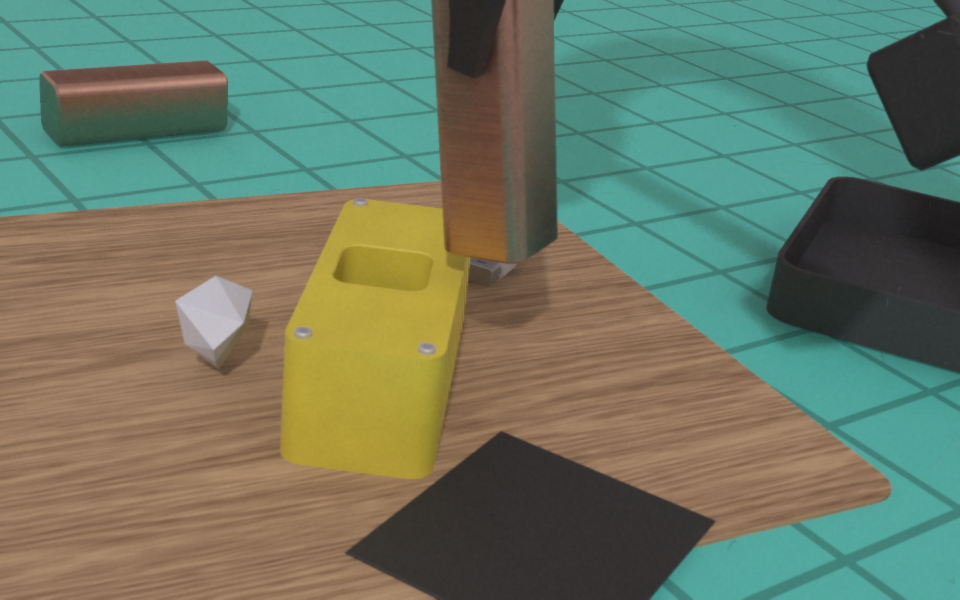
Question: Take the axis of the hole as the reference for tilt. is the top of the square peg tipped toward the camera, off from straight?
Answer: no
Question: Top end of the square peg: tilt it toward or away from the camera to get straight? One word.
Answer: toward
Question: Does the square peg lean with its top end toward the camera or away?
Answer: away
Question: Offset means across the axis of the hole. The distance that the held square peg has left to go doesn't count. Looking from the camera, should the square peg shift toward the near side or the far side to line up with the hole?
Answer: Far side
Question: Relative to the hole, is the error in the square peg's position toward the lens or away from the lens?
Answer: Toward the lens
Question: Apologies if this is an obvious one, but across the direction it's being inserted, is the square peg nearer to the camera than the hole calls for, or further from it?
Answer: nearer
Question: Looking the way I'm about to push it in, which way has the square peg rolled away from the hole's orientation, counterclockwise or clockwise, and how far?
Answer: Clockwise, 26°.
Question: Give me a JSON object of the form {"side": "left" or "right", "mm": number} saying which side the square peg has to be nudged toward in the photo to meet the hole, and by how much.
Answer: {"side": "left", "mm": 37.2}
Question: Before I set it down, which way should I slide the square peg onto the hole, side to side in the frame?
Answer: Left
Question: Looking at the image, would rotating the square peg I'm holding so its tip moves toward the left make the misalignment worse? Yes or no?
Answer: No
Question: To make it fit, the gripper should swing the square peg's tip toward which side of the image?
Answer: Left
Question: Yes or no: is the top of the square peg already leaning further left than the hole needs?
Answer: yes
